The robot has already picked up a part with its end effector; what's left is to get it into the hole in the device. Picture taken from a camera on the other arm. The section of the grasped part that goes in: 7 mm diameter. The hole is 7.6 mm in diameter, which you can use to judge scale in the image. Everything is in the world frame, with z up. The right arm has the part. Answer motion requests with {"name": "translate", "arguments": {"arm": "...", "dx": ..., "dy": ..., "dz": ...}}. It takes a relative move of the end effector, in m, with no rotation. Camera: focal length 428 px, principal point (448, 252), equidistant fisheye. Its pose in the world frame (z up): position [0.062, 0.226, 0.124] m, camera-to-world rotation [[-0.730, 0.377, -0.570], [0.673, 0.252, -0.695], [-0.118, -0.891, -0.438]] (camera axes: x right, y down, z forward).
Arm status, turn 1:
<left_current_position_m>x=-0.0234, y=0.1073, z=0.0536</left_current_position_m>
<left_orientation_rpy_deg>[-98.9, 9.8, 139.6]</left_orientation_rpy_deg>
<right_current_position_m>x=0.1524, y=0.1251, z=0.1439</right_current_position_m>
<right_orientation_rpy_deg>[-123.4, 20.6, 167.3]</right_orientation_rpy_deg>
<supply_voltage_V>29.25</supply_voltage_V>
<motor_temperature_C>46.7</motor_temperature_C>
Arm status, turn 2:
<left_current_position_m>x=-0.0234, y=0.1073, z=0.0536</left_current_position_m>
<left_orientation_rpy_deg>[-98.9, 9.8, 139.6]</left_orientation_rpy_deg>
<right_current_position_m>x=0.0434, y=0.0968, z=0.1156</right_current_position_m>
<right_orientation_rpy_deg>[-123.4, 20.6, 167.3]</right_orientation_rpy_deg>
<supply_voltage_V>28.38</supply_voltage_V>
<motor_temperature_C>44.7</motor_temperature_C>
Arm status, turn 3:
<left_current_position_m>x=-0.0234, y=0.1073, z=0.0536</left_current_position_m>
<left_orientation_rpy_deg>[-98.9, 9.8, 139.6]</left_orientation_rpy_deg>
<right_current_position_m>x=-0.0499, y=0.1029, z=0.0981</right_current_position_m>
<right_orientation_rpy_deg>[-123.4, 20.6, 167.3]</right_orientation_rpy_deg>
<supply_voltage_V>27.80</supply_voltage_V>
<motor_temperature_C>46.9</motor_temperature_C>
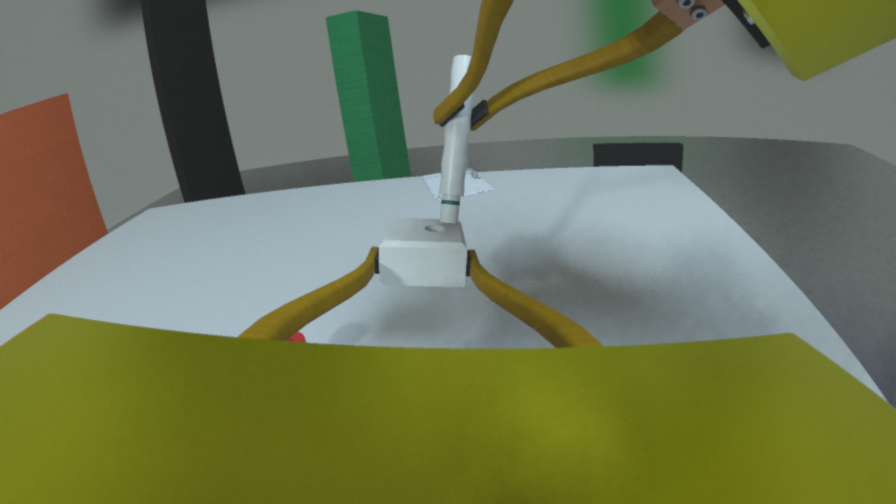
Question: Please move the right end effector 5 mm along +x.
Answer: {"name": "translate", "arguments": {"arm": "right", "dx": 0.0050, "dy": 0.0000, "dz": 0.0000}}
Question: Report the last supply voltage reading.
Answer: 27.80 V
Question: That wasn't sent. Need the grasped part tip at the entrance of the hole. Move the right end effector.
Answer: {"name": "translate", "arguments": {"arm": "right", "dx": 0.0058, "dy": -0.0014, "dz": -0.0004}}
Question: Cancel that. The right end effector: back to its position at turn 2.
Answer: {"name": "translate", "arguments": {"arm": "right", "dx": 0.0933, "dy": -0.0061, "dz": 0.0175}}
